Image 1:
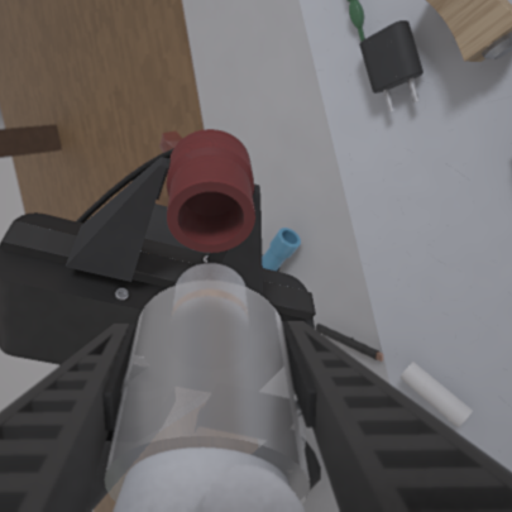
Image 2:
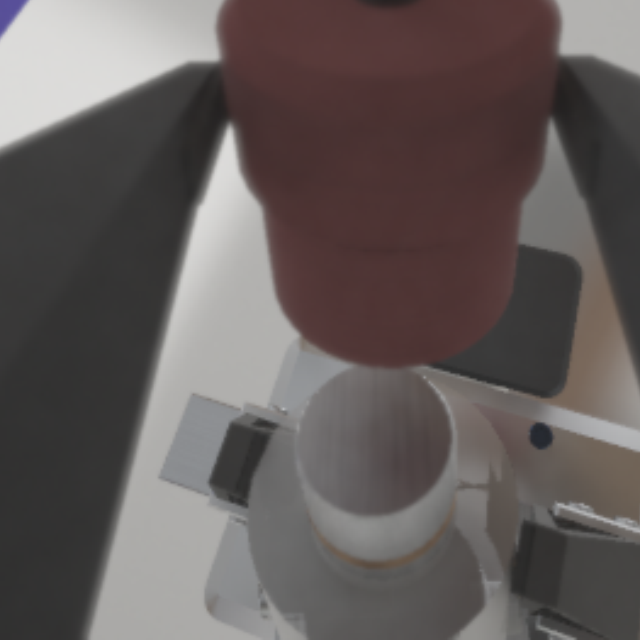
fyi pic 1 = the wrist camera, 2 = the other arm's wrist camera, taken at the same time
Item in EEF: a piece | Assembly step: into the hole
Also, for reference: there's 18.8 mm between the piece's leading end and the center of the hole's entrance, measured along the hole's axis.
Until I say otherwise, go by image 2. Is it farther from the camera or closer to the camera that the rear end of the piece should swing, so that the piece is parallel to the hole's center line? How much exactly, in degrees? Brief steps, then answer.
Tip at [374, 433]
50 mm back along its center line: [396, 610]
If it were straight, that would be at [383, 625]
The difference has a component of 14.3 px farther from the camera
At about 8.0 px/mm, that's 14.3 / 8.0 = 1.8 mm
Its rear end leans asin(1.8 / 50) = 2° that way, so its tip points closer to the camera
Answer: Closer, 2 degrees
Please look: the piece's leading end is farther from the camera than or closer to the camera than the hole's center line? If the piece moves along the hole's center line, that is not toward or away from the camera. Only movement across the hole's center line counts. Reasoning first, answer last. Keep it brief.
Tip at [374, 433], hole at [393, 260]
Gap along the axis ≈ 18.8 mm
Pushed straight in, it lands at [370, 323]
Its miss has a component of 62.1 px closer to the camera
Scale that way ≈ 8.23 px/mm
Offset = 62.1 / 8.23 = 7.5 mm
Answer: Closer
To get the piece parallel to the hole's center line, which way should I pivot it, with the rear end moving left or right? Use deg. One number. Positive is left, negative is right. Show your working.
Tip at [374, 433]
50 mm back along its center line: [396, 610]
If it were straight, that would be at [383, 625]
The difference has a component of 13.2 px right
At about 6.85 px/mm, that's 13.2 / 6.85 = 1.9 mm
Its rear end leans asin(1.9 / 50) = 2° that way, so its tip points left
Answer: 2
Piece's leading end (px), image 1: [210, 288]
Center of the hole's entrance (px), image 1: [210, 219]
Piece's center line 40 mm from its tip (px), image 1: [207, 457]
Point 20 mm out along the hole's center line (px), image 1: [211, 269]
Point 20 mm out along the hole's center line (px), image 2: [395, 376]
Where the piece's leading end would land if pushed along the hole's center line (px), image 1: [210, 241]
